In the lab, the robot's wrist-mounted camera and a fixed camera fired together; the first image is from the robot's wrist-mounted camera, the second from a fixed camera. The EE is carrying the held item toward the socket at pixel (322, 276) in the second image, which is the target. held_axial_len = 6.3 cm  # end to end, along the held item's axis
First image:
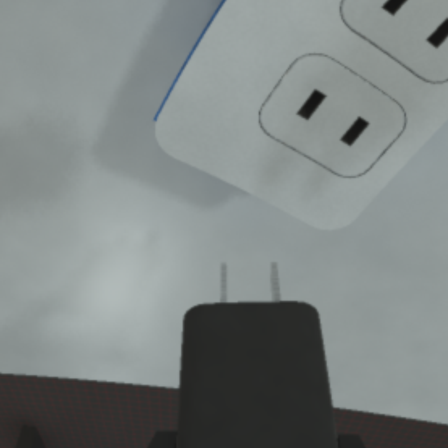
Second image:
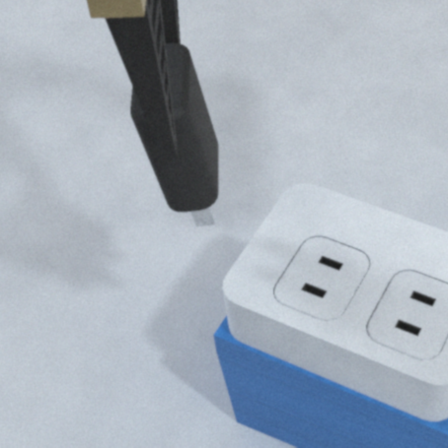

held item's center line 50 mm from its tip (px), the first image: (256, 437)
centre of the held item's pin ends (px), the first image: (248, 270)
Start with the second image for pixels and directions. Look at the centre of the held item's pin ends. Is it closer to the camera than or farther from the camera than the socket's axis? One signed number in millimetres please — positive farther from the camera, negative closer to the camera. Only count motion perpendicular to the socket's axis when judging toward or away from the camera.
21.6
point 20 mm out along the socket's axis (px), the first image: (343, 145)
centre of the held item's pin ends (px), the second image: (206, 209)
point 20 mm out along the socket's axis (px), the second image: (321, 239)
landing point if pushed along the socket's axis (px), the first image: (250, 239)
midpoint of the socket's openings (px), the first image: (333, 118)
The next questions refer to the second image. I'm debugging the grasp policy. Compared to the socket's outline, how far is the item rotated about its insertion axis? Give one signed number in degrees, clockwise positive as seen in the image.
-30°
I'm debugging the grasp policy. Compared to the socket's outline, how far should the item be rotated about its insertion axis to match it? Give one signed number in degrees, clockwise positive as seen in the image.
30°
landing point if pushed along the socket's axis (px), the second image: (211, 238)
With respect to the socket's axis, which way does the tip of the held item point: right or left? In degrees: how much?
right, 6 degrees
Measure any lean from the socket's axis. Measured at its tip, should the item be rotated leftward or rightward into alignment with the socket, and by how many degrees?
Leftward, 6°
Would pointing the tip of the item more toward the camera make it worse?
No
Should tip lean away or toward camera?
toward
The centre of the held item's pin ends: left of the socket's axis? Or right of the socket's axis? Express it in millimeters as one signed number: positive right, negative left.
-36.6
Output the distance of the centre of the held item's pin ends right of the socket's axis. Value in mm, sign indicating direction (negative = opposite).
-36.6
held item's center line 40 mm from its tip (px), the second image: (178, 131)
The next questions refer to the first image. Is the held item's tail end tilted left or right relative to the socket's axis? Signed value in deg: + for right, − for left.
3
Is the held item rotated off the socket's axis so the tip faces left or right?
left
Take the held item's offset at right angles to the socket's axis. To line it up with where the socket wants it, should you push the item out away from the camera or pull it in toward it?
Pull in
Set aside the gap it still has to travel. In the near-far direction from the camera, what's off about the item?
It's too far from the camera.
